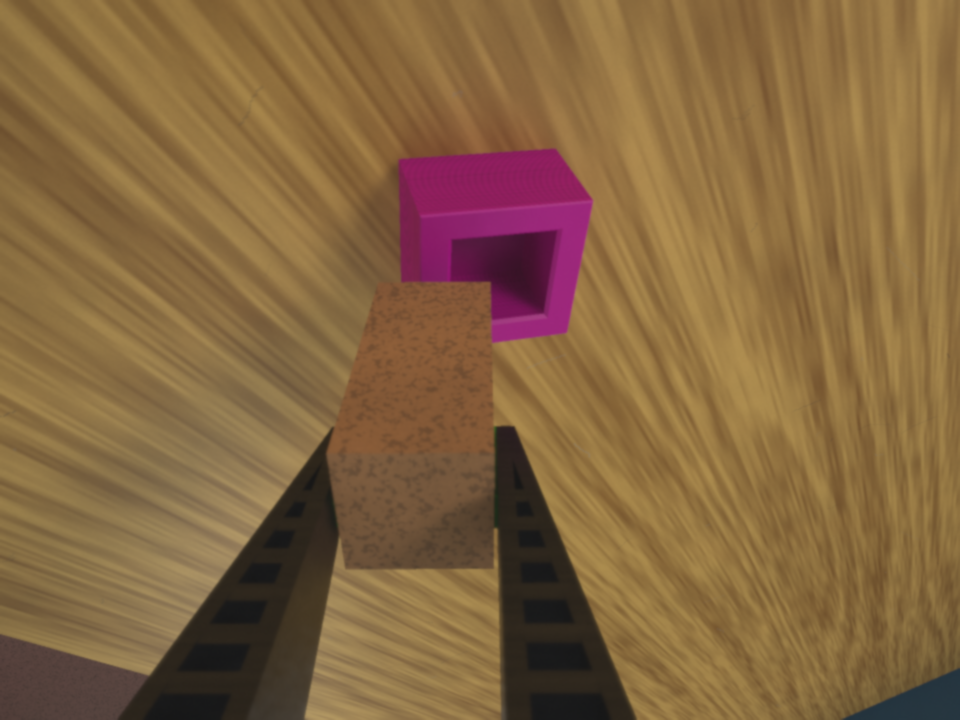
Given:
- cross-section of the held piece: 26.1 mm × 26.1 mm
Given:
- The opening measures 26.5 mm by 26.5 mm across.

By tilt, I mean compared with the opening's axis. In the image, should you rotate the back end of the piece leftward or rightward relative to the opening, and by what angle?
Rightward, 10.7°
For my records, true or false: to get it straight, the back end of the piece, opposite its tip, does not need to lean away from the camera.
False
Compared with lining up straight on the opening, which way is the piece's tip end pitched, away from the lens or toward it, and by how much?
Away from the lens, 16.7°
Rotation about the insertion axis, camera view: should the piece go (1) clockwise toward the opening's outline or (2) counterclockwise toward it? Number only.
1
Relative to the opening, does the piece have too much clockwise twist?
No.
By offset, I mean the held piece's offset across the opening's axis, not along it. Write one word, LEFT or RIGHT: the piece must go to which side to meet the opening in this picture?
RIGHT
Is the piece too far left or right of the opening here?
left
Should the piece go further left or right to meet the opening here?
right
